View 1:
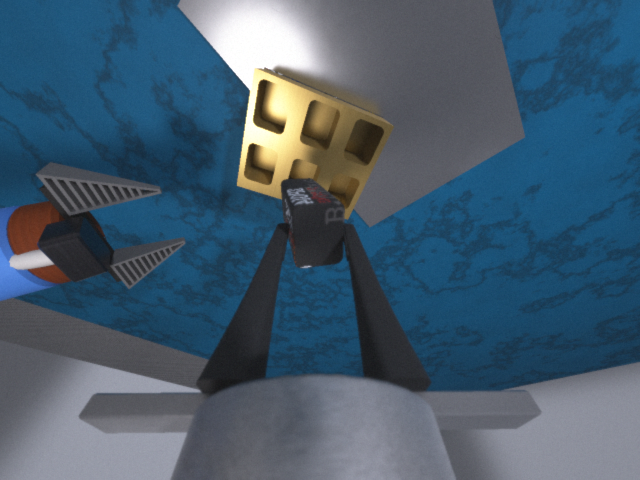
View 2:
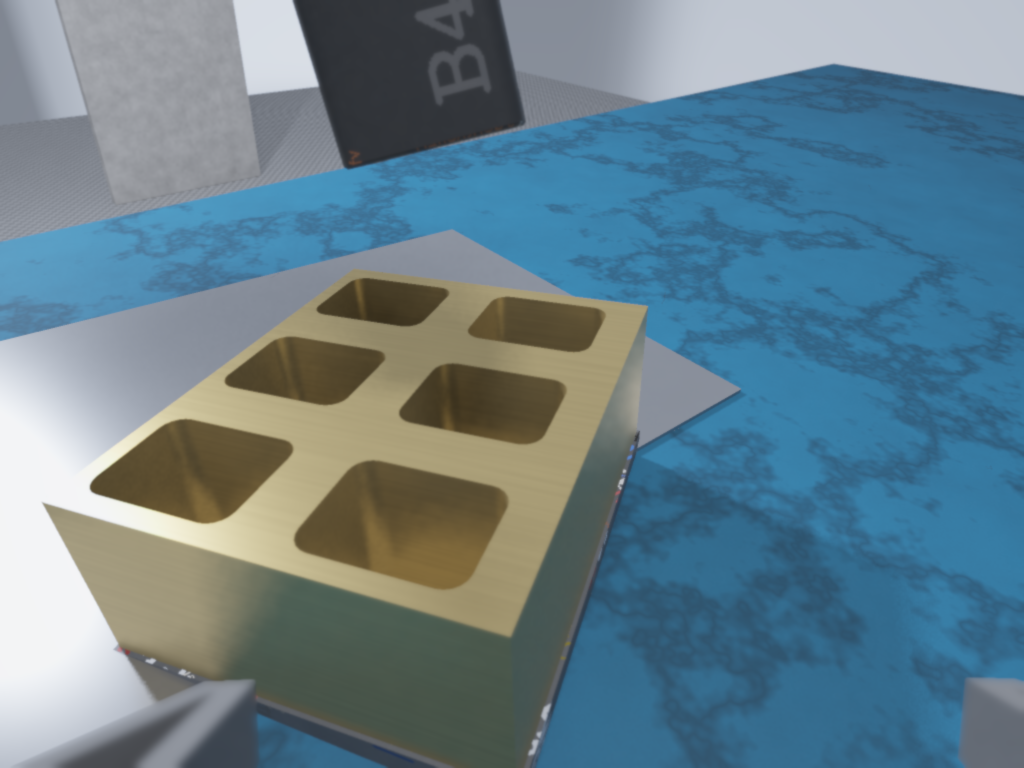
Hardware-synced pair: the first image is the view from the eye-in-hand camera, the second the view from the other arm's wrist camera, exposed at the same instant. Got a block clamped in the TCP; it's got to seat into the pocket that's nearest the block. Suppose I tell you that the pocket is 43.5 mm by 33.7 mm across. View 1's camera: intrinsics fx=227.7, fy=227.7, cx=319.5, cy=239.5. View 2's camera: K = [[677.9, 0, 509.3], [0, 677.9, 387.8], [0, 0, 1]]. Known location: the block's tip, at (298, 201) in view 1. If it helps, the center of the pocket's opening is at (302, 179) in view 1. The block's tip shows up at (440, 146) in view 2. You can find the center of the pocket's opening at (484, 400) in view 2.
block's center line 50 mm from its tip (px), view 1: (308, 217)
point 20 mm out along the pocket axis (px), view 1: (301, 185)
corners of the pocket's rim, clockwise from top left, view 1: (294, 157), (321, 166), (310, 198), (284, 190)
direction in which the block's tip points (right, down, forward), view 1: [-0.22, -0.40, 0.89]
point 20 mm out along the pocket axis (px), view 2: (481, 340)
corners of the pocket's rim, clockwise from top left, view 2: (440, 360), (572, 382), (538, 448), (391, 419)
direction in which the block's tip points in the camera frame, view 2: [0.23, 0.91, 0.34]
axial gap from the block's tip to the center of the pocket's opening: 72.0 mm
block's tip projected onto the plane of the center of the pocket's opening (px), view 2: (460, 400)
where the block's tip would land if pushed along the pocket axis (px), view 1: (302, 173)

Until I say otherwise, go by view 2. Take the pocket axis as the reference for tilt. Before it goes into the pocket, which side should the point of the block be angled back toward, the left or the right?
It should be angled back toward the left.

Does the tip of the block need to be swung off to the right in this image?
No.

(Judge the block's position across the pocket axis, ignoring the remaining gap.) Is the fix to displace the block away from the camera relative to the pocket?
No

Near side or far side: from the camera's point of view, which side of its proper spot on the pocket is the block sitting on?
Far side

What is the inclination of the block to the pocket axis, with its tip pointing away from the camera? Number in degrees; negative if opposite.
-13

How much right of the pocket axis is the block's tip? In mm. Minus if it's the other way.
-7.0

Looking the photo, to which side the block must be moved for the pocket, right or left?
Right

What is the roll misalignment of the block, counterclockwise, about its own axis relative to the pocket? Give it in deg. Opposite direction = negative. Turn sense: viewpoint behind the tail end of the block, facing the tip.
19

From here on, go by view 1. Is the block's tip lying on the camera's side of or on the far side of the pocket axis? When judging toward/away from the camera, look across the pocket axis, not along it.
camera's side

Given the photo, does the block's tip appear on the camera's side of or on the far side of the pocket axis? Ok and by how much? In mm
camera's side, 7.0 mm
